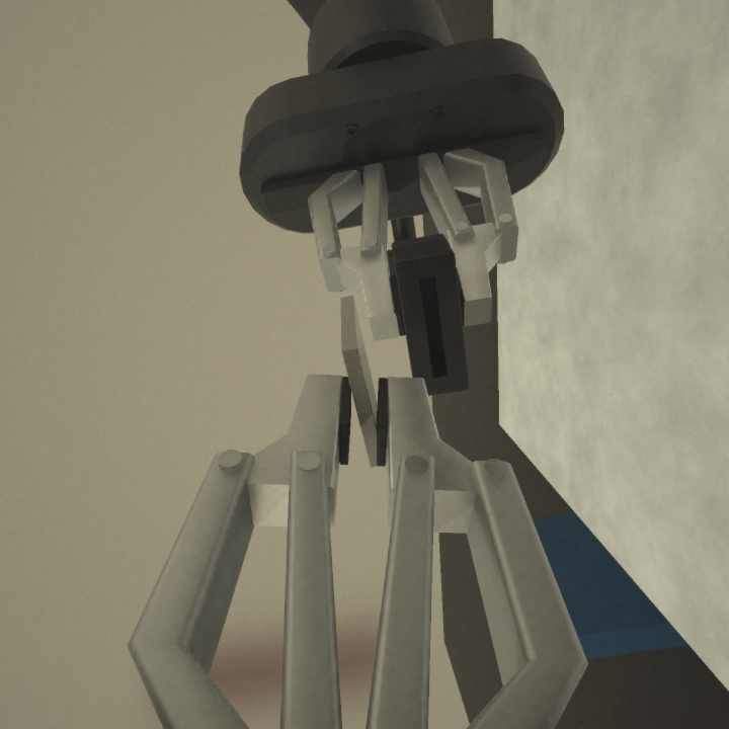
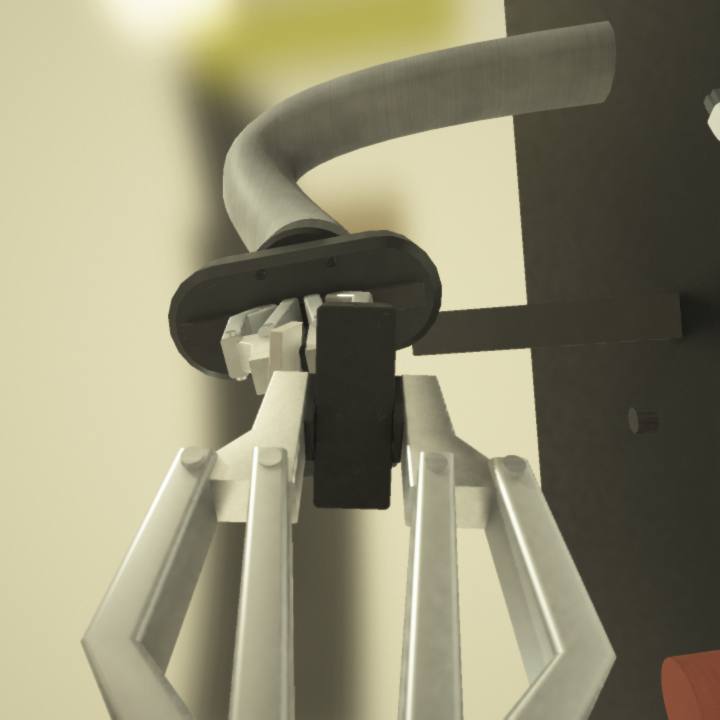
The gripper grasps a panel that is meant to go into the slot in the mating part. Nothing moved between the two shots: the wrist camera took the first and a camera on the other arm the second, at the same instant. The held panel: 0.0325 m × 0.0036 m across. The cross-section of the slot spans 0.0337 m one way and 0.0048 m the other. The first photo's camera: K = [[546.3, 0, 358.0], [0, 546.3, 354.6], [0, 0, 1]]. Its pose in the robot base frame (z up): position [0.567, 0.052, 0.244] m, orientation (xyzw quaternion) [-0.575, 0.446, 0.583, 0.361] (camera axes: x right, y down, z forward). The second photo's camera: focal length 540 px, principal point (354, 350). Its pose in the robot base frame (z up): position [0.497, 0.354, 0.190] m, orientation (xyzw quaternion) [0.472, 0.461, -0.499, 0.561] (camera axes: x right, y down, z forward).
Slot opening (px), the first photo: (434, 329)
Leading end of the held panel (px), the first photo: (358, 347)
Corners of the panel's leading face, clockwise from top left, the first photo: (340, 297), (353, 294), (375, 393), (363, 395)
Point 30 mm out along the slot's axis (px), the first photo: (446, 373)
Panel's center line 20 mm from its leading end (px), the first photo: (361, 378)
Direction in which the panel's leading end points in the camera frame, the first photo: [-0.04, -0.42, 0.91]
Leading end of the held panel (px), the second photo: (274, 387)
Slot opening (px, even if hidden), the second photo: (354, 389)
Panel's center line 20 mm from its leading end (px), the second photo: (286, 375)
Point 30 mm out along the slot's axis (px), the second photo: (355, 370)
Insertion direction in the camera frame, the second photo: [-0.01, 0.13, -0.99]
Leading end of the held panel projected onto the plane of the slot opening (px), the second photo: (268, 394)
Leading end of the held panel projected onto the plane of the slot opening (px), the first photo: (359, 335)
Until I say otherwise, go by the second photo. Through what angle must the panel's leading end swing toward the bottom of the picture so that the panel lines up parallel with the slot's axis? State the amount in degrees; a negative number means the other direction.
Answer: 0
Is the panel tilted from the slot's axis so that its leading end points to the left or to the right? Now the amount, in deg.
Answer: 3° left
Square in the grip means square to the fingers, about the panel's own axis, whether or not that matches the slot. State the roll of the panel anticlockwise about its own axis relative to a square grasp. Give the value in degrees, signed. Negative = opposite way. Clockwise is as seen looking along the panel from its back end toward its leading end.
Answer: 13
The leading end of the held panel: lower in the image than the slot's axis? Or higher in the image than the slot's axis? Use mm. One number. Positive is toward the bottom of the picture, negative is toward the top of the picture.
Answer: 1.5
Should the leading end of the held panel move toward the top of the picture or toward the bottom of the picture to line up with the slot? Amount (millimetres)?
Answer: 1.5 mm up
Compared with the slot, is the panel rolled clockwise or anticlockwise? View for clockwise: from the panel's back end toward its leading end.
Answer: Anticlockwise
